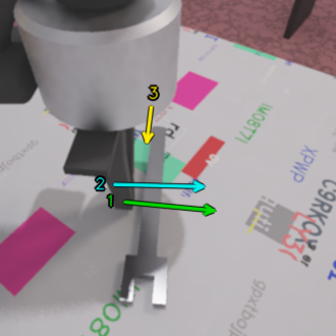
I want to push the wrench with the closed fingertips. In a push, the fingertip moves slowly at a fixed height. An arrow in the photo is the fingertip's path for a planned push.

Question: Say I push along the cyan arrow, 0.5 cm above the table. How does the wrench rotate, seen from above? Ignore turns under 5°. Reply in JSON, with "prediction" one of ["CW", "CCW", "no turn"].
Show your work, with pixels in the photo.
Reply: The push goes from (114, 184) to (202, 186).
In the photo, it goes mostly right.
The center of mass is at (151, 207).
The push's line passes above the center of mass.
Pushing right, above the center of mass, turns it clockwise.
Answer: {"prediction": "CW"}
